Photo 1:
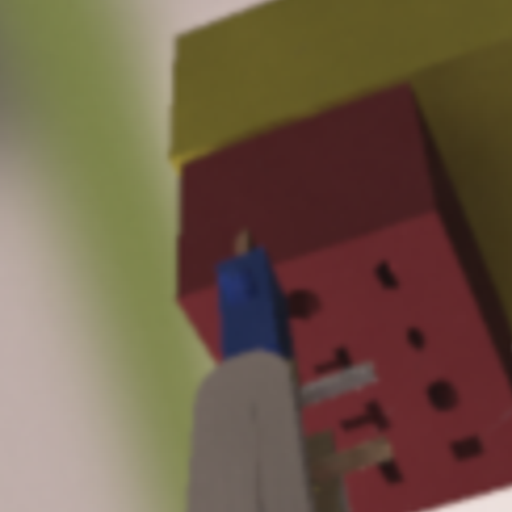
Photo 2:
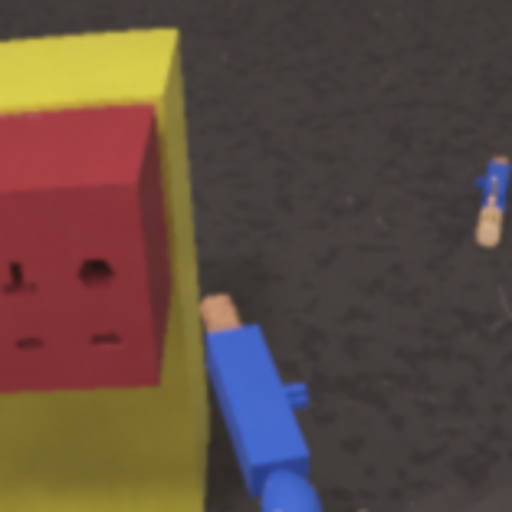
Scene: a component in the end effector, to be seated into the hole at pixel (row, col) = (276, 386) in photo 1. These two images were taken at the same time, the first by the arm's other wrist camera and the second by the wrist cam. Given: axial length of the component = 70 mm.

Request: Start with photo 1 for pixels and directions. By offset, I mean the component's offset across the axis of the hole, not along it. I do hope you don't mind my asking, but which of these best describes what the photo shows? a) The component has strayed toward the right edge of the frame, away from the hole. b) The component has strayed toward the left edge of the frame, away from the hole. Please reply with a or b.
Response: b
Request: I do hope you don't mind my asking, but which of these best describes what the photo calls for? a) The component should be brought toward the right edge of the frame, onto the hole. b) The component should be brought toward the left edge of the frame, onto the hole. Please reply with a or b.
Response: a
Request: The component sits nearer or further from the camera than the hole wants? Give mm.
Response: Nearer, 16.2 mm.
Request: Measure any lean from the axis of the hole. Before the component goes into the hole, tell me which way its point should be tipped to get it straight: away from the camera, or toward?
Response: Toward
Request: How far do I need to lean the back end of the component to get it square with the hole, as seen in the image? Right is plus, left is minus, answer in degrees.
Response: -3°
